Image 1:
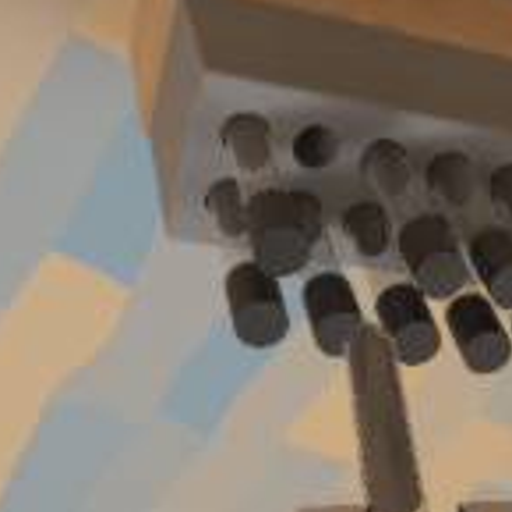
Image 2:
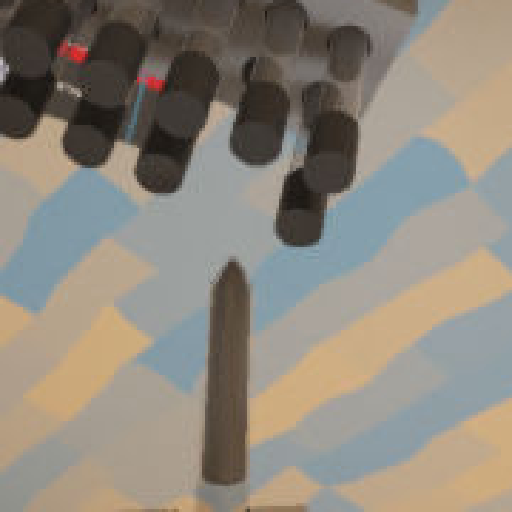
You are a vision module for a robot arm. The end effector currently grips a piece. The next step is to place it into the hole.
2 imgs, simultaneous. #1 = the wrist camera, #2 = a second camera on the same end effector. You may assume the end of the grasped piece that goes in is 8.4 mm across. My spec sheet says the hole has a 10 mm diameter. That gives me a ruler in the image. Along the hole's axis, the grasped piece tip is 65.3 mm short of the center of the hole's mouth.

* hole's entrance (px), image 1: (315, 147)
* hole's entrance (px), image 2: (262, 75)
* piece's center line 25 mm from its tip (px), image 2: (228, 365)
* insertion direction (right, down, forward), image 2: [0.16, -0.75, 0.64]
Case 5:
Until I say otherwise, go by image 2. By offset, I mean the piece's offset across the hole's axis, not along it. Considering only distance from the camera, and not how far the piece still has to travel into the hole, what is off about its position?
It is too close to the camera
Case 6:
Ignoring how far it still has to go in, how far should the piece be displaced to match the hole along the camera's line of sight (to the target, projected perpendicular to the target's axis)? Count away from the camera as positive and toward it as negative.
+1.2 mm
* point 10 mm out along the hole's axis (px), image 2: (256, 99)
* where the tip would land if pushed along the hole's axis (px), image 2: (277, 74)
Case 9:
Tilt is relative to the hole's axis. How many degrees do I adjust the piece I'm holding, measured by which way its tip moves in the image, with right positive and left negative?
8°
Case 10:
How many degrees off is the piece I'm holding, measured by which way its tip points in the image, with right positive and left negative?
-8°
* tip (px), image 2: (232, 260)
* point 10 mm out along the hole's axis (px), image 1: (324, 169)
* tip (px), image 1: (365, 325)
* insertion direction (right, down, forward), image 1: [-0.26, -0.58, 0.77]
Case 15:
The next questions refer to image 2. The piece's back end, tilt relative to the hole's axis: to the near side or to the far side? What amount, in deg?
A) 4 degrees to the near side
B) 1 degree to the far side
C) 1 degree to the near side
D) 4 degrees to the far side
D
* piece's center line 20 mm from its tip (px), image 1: (376, 390)
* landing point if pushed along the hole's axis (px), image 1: (299, 151)
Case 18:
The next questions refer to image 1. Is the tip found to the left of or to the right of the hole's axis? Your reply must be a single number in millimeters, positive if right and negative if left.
-3.6
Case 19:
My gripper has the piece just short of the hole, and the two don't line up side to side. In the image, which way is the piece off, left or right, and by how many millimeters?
Left, 3.6 mm
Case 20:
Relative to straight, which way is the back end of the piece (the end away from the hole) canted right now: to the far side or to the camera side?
Camera side
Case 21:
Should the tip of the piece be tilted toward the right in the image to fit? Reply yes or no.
no
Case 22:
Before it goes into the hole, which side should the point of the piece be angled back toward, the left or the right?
It should be angled back toward the left.
